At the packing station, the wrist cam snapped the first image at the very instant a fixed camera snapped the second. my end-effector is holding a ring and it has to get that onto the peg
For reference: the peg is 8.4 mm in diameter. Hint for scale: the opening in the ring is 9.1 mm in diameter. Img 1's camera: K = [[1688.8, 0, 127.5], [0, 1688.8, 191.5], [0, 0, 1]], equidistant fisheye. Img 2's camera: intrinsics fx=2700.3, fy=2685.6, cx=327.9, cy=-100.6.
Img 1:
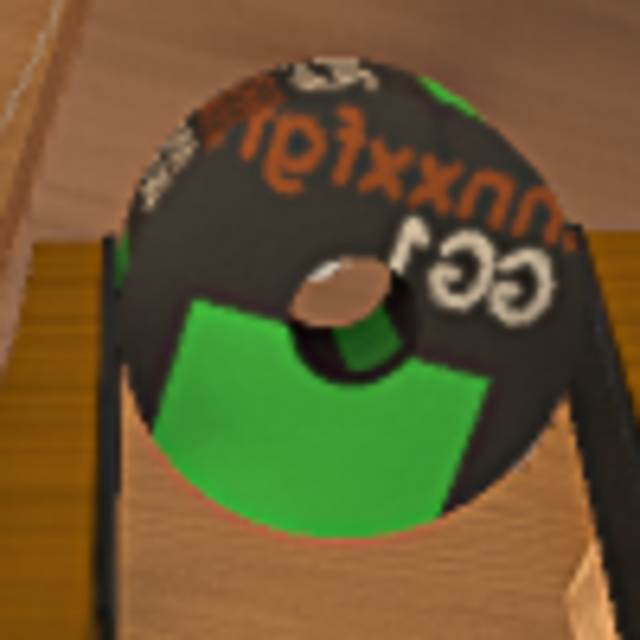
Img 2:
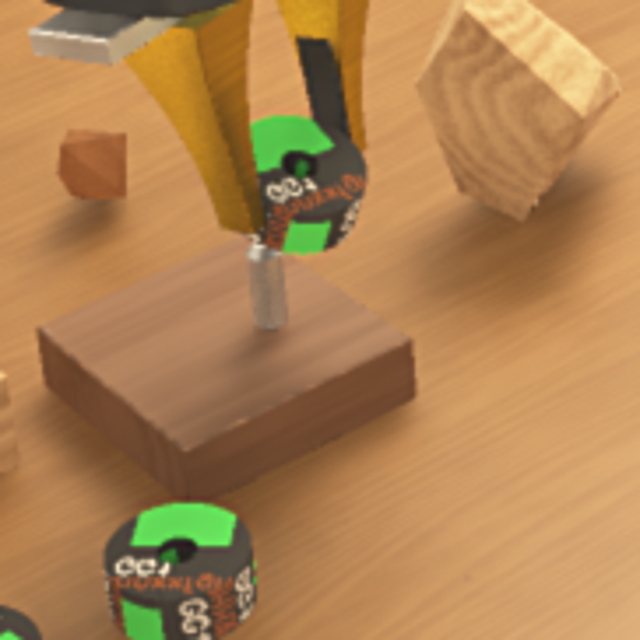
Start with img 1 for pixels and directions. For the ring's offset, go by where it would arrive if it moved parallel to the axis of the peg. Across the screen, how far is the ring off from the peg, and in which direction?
1.3 mm to the right
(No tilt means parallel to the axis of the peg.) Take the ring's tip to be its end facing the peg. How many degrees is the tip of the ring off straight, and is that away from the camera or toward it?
21°, away from the camera
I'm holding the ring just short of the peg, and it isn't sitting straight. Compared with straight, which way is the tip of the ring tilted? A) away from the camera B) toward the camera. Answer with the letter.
A
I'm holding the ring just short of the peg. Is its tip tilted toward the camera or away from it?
Away from the camera.
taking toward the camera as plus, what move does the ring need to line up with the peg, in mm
-8.7 mm
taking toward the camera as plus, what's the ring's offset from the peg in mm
+8.7 mm
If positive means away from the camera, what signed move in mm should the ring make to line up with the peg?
+8.7 mm
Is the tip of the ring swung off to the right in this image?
No.
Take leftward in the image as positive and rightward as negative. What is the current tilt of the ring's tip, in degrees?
4°
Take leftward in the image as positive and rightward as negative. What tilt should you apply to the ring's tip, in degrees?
-4°
